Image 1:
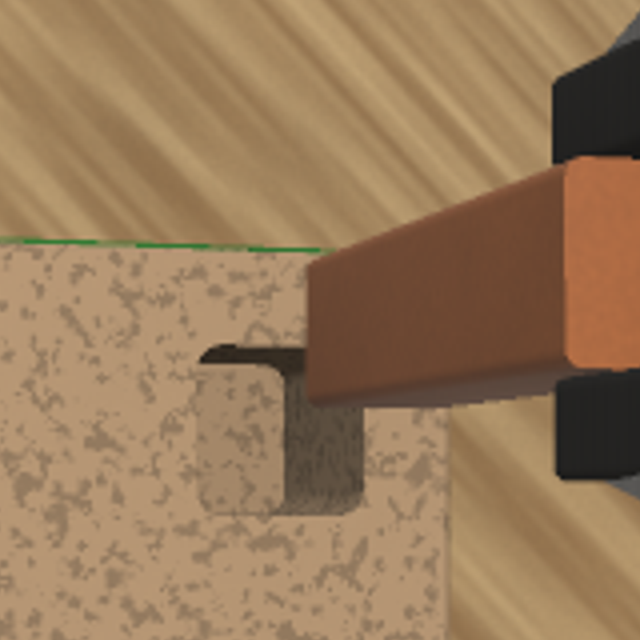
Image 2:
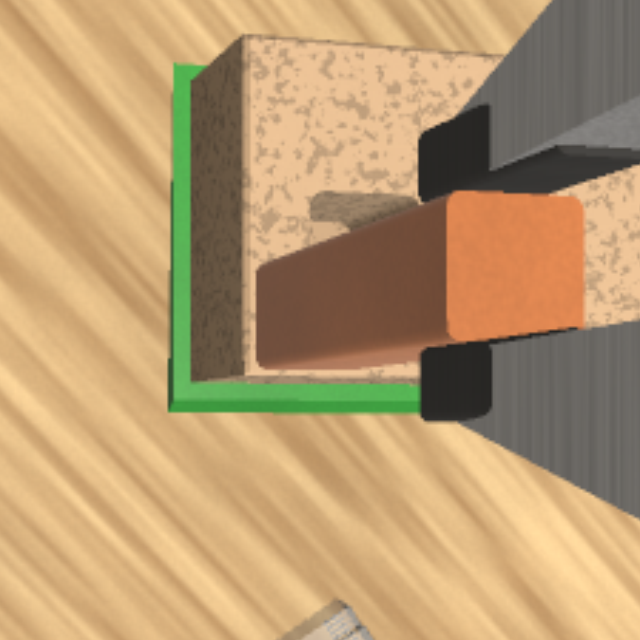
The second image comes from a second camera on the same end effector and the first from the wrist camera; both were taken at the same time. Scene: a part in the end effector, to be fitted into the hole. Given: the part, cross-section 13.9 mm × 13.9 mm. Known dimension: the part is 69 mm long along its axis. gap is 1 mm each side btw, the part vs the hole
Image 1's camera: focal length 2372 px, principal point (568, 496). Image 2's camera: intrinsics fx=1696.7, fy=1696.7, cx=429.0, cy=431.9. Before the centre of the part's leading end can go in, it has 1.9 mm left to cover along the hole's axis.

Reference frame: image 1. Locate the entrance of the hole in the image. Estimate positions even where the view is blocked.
(281, 430)
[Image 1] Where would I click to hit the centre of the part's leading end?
(377, 334)
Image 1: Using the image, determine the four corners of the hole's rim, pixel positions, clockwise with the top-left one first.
(196, 344), (363, 347), (363, 515), (196, 516)
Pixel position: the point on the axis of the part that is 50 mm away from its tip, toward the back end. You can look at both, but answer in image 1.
(563, 289)
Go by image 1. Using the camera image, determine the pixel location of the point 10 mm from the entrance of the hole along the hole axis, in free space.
(307, 427)
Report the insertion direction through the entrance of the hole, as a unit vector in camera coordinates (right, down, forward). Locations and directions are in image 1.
[-0.35, 0.00, 0.94]
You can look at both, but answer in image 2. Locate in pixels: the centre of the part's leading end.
(307, 317)
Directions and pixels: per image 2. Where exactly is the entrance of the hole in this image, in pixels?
(366, 251)
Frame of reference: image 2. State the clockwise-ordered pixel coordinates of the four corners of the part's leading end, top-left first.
(256, 262), (357, 265), (358, 370), (256, 369)
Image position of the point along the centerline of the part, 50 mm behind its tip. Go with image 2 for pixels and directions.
(443, 285)
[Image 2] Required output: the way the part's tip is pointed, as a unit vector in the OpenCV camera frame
[-0.35, 0.00, 0.94]
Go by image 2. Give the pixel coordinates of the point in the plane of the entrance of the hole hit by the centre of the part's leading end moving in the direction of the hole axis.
(303, 318)
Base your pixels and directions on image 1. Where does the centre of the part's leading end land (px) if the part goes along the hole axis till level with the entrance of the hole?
(372, 335)
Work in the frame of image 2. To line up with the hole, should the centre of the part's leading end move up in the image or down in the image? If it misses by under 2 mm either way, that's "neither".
Up
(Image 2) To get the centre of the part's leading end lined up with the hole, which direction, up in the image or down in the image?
Up
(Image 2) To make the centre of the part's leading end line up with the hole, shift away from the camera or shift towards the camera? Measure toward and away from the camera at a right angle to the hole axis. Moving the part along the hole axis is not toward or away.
Away
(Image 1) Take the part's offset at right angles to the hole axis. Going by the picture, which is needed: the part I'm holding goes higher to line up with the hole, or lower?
lower
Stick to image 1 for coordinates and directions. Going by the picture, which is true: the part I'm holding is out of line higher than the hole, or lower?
higher
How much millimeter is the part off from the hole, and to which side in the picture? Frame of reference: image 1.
8.8 mm to the right
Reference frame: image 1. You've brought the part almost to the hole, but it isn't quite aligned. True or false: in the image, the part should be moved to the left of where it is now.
True
